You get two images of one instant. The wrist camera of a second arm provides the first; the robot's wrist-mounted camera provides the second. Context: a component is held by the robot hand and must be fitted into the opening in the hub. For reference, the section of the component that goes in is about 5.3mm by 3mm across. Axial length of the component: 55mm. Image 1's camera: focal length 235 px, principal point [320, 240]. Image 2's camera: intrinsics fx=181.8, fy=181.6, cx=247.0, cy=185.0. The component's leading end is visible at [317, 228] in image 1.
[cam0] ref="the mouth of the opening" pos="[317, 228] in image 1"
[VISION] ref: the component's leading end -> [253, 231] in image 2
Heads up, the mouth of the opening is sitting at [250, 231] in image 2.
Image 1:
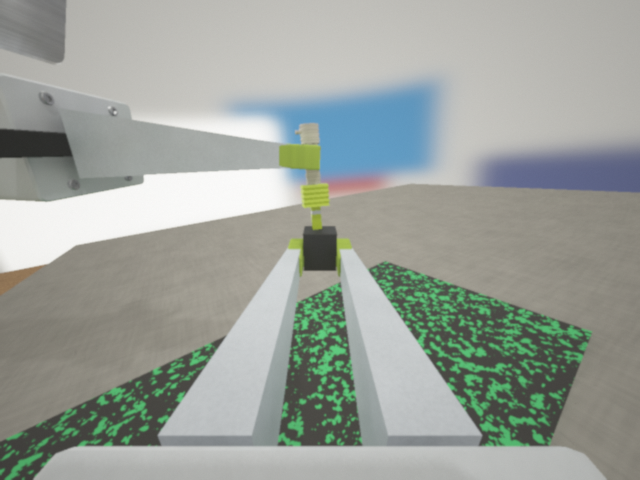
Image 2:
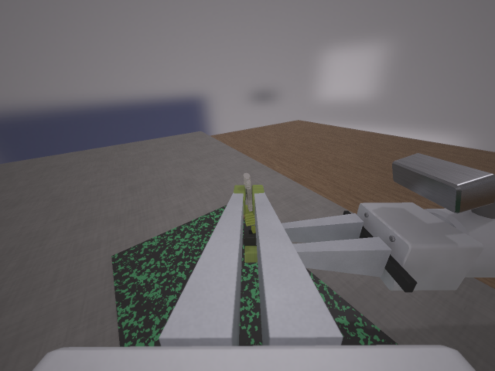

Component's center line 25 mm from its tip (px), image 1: [313, 183]
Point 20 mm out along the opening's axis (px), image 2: [249, 212]
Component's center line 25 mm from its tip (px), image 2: [250, 208]
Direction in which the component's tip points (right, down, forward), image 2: [0.12, 0.88, 0.47]
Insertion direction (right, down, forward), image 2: [0.06, 0.91, 0.40]
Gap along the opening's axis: 1 mm
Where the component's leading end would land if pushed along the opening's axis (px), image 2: [253, 231]
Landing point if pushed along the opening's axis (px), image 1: [317, 229]
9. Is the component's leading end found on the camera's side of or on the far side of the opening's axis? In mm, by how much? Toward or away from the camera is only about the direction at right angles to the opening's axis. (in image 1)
3 mm to the camera's side
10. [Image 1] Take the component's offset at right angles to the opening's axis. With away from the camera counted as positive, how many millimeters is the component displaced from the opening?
-3 mm
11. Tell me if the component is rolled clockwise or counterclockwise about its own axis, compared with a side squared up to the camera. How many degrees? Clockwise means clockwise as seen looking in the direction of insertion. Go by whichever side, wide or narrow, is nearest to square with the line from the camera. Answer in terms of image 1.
Can't tell exactly from this view: somewhere between 33.0° clockwise and 17.0° counterclockwise. I'd look again from closer, or from another side.
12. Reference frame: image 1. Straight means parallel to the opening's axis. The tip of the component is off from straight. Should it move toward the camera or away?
away
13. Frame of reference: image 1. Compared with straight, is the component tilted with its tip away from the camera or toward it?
It's tilted with its tip toward the camera.
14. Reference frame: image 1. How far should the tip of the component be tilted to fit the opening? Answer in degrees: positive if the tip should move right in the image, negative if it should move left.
-4.2°
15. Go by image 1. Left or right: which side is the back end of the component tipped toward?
Left
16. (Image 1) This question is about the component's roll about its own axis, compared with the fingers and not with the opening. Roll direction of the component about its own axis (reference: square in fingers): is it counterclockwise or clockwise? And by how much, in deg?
Hard to tell from this view: probably between 21.0° clockwise and 18.0° counterclockwise. A closer look or another angle would help.
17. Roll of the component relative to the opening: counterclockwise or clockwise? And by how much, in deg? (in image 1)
Hard to tell from this view: somewhere between 4.0° clockwise and 36.0° counterclockwise. I'd look again from closer, or from another side.
